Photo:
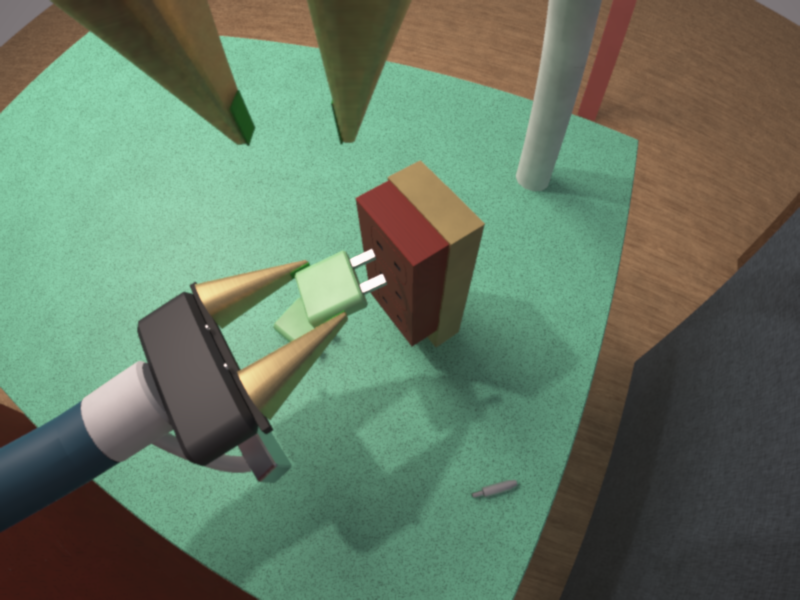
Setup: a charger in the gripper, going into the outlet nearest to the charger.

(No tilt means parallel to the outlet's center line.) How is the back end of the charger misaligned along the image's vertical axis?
Tilted up

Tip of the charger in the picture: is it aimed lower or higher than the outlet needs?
lower

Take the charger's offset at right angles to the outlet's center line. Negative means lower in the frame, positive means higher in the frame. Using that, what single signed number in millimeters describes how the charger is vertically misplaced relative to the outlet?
-3.2 mm

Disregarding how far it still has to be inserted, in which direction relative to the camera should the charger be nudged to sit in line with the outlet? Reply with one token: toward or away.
away

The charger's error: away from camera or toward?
Toward the camera.

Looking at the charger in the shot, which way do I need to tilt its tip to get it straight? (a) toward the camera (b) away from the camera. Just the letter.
b

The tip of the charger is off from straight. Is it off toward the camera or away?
toward

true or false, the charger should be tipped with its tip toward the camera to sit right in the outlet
false
